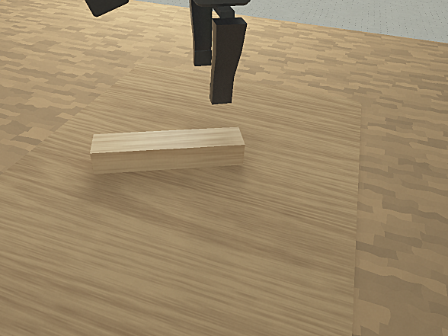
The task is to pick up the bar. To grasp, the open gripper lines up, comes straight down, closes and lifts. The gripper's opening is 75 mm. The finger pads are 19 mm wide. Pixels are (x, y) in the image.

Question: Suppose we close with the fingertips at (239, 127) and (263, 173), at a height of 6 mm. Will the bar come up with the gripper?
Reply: No.
